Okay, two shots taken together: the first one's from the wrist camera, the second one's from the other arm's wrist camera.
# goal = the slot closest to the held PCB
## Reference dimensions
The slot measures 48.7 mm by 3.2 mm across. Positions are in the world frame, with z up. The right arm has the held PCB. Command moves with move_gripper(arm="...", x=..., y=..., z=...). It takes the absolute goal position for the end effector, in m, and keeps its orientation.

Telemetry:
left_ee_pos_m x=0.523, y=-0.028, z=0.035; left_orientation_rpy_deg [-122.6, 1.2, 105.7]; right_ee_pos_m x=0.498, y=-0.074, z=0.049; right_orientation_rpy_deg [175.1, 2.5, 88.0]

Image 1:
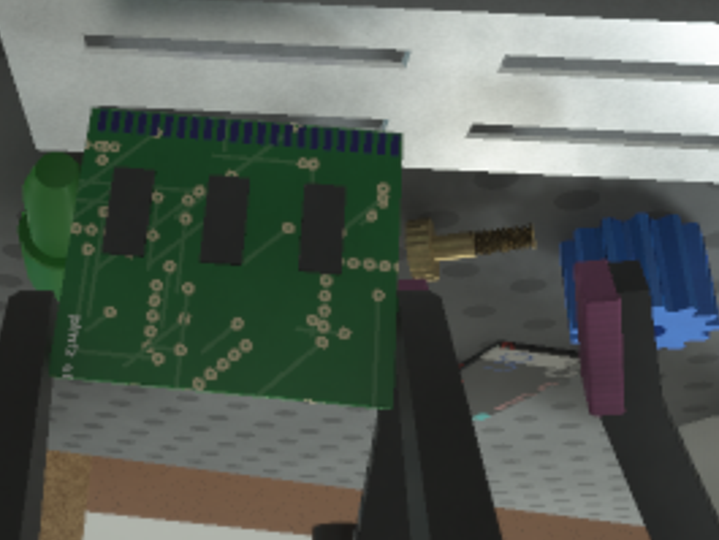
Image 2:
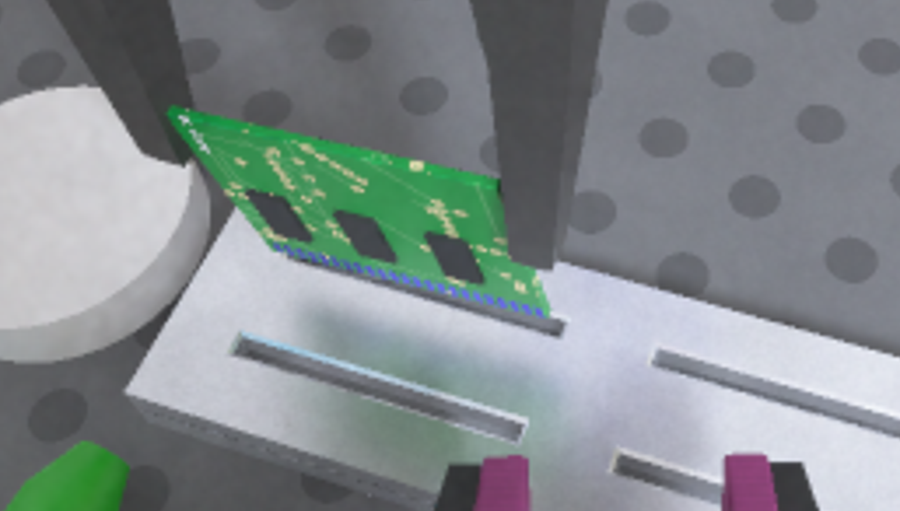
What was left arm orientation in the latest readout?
[-122.6, 1.2, 105.7]
